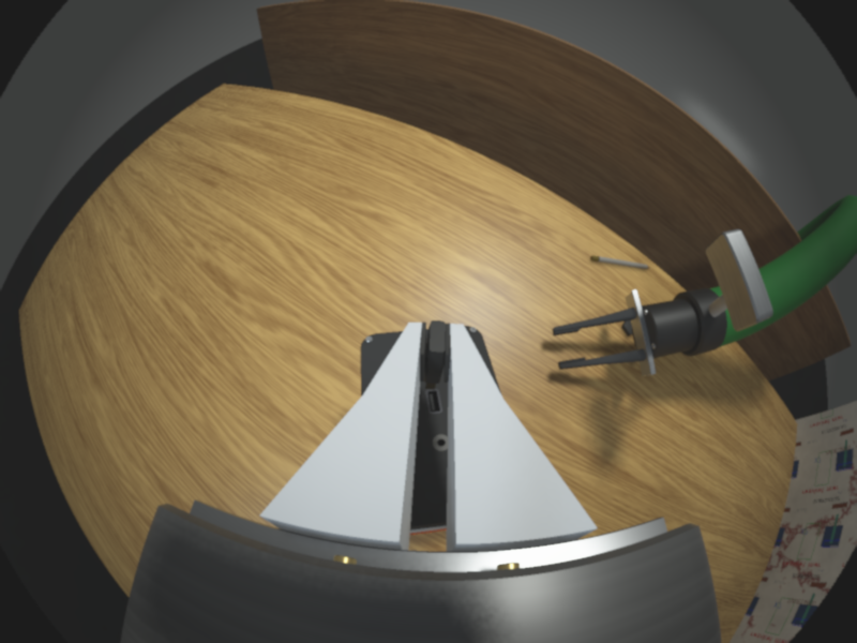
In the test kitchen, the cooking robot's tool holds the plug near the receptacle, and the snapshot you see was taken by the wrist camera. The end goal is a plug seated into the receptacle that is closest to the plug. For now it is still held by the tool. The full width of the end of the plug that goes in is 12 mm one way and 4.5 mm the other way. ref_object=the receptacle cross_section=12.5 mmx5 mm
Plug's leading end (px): (430, 378)
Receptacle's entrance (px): (433, 401)
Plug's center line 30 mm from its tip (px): (436, 344)
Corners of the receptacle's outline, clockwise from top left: (427, 391), (436, 390), (440, 411), (431, 412)
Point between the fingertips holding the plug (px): (435, 336)
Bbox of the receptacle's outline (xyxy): [427, 390, 440, 412]
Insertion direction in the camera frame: [-0.04, 0.67, 0.74]
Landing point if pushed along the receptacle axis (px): (429, 395)
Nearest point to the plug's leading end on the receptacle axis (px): (435, 384)
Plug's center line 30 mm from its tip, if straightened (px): (433, 339)
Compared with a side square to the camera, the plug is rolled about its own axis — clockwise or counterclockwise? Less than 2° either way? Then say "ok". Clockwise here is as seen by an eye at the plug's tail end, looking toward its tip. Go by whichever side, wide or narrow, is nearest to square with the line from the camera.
Counterclockwise
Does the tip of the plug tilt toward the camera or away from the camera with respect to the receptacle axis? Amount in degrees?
Away, 4°
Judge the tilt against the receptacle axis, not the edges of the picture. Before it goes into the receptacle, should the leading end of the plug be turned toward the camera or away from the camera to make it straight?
toward
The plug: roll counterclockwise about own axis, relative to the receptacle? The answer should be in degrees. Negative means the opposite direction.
-11
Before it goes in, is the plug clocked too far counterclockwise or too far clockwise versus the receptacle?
clockwise
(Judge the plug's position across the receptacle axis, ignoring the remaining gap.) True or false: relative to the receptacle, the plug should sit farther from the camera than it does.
False
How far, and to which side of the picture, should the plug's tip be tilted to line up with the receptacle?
2° to the right
